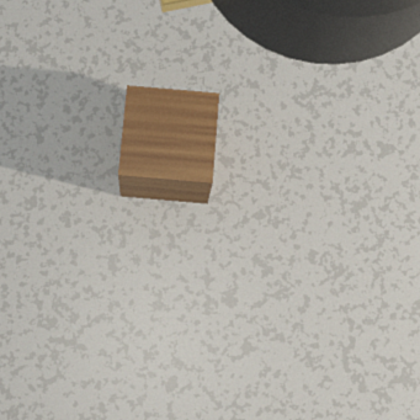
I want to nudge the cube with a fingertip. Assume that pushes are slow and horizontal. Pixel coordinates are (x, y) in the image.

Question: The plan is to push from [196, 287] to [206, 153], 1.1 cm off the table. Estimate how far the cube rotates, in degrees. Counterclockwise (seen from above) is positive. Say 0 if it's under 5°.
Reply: 27
